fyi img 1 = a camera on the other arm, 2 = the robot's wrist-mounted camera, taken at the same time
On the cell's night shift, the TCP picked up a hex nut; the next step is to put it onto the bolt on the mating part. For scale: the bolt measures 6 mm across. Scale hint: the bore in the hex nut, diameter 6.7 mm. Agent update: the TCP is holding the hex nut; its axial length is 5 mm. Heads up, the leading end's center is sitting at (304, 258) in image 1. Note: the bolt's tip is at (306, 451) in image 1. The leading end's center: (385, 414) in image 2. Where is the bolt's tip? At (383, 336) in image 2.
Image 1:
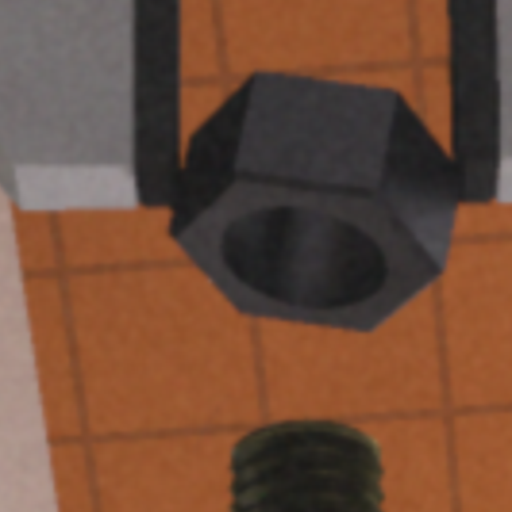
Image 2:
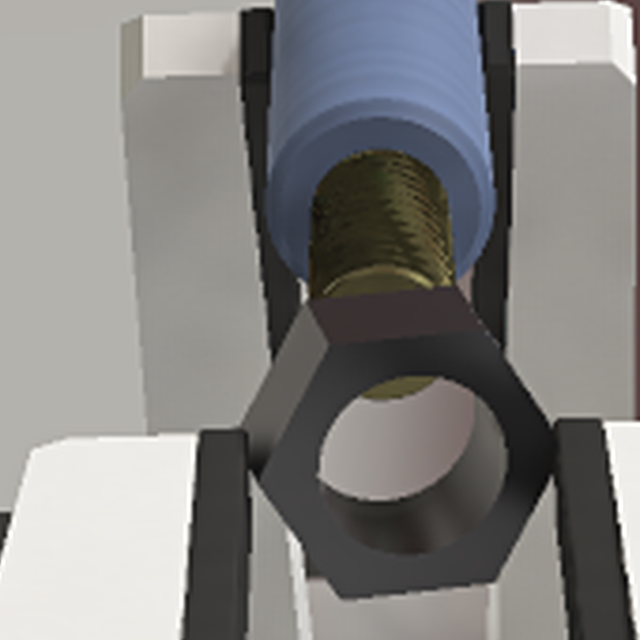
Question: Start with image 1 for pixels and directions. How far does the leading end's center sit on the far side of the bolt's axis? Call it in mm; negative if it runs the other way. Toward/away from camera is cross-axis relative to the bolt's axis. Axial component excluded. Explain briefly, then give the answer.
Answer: Image 1: leading end at (304, 258), bolt at (306, 451)
Image 2: leading end at (385, 414), bolt at (383, 336)
Let g be the gap along the axis, d the offset away from image 1's camera, and s the offset to the right in image 1
s ≈ 0.0 mm
In image 1 it looks 7.5 mm out along the axis: 0.9 g - 0.44 d = 7.5
In image 2 it looks 2.8 mm out along the axis: 0.44 g - 0.9 d - 0.01 s = 2.8
Solving: g = 9.0 mm, d = 1.3 mm
Answer: 1.3
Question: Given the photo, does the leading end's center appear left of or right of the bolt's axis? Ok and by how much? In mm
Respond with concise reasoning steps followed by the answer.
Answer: Leading end at (304, 258), bolt at (306, 451)
Gap along the axis ≈ 9.1 mm
Pushed straight on, it lands at (306, 466)
Its miss has a component of 0.5 px right
Scale that way ≈ 26.11 px/mm
Offset = 0.5 / 26.11 = 0.0 mm
Answer: 0.0 mm
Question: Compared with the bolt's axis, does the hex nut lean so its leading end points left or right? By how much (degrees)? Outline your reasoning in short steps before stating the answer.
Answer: Leading end at (304, 258)
10 mm back along its center line: (346, 57)
If it were straight, that would be at (301, 39)
The difference has a component of 45.6 px right
At about 24.83 px/mm, that's 45.6 / 24.83 = 1.8 mm
Its back end leans asin(1.8 / 10) = 10° that way, so its leading end points left
Answer: left, 10 degrees
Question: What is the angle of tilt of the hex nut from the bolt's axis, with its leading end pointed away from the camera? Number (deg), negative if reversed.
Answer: -6
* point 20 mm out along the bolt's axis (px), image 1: (300, 1)
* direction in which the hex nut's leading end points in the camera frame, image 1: [-0.18, 0.90, -0.41]
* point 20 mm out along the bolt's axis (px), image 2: (389, 598)
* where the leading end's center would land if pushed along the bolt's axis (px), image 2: (382, 306)
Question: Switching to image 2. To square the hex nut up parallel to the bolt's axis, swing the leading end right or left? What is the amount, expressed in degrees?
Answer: right, 11 degrees
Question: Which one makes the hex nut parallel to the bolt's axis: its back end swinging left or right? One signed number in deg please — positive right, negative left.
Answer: -11
